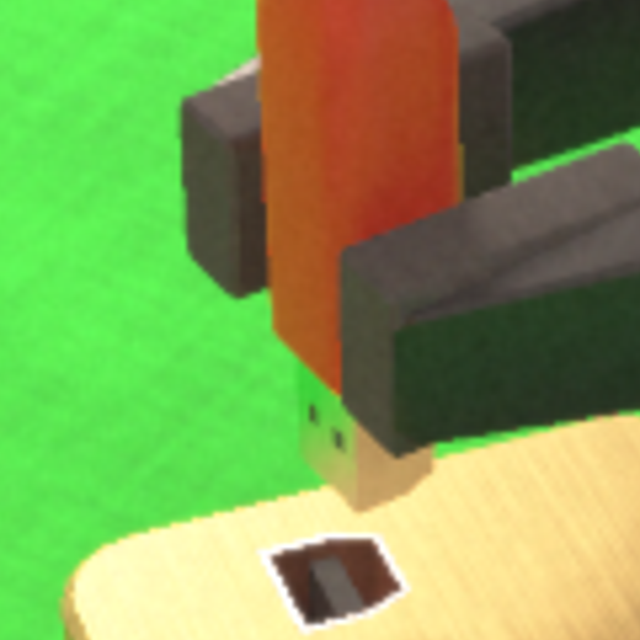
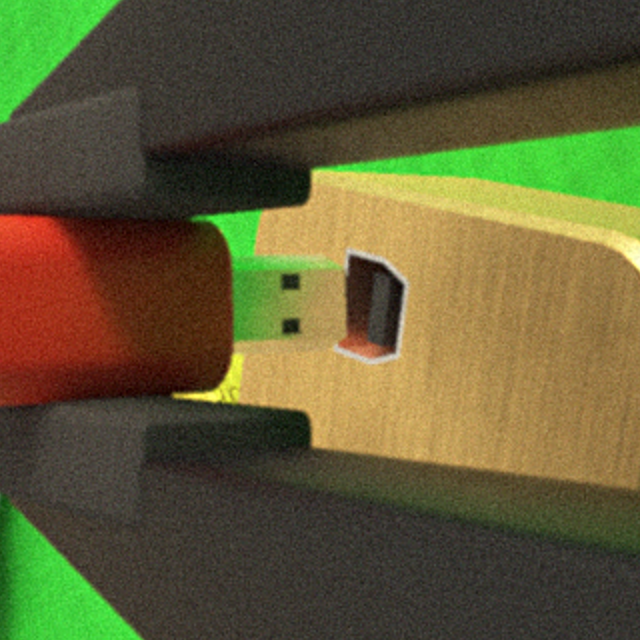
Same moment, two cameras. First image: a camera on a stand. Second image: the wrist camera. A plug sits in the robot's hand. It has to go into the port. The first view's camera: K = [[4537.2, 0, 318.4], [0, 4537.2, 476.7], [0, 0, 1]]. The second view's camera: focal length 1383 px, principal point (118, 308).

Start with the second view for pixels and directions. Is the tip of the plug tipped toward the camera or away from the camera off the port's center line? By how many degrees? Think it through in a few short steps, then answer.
If it were straight, the plug would be seen about 53° from end-on
It's seen about 53° from end-on
Its tail end leans 53 - 53 = 0°
=> 0°

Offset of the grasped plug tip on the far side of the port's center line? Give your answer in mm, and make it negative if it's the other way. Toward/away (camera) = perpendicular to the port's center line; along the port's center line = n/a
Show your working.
The second view: tip at (321, 303), port at (371, 309)
The first view: tip at (371, 469), port at (337, 577)
Let g be the gap along the axis, d the offset away from the second view's camera, and s the offset downward in the second view
s ≈ -0.6 mm
In the second view it looks 4.2 mm out along the axis: 0.77 g + 0.63 d = 4.2
In the first view it looks 7.8 mm out along the axis: 0.75 g - 0.34 d - 0.57 s = 7.8
Solving: g = 8.3 mm, d = -3.5 mm
=> -3.5

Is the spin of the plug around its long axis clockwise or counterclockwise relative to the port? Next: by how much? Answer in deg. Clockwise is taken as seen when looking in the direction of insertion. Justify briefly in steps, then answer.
Across its tip, its midline runs from (320, 255) to (321, 350)
Matched to the port, that would run from (326, 256) to (316, 349)
So it's rolled about 12° counterclockwise
=> counterclockwise, 12°
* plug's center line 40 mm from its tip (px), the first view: (355, 19)
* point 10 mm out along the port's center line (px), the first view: (333, 473)
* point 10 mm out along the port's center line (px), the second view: (279, 310)
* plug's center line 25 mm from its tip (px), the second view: (52, 309)
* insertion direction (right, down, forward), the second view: [0.87, -0.01, 0.48]
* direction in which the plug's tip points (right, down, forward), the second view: [0.88, -0.02, 0.47]
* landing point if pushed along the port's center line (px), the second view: (398, 302)
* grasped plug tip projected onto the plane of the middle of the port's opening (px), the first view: (373, 555)

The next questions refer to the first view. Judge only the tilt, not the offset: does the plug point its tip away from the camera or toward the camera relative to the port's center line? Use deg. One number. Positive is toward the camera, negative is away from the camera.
-1
